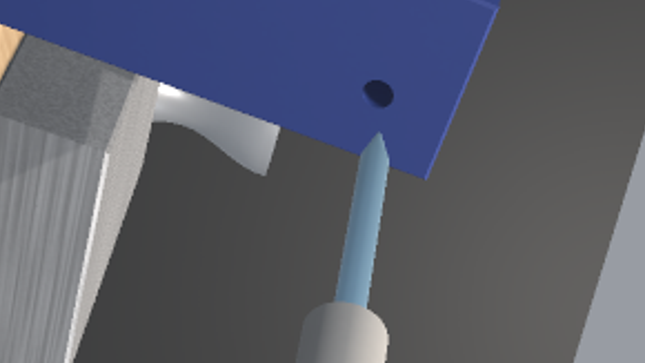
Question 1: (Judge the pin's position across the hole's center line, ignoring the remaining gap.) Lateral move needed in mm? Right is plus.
-0.8 mm
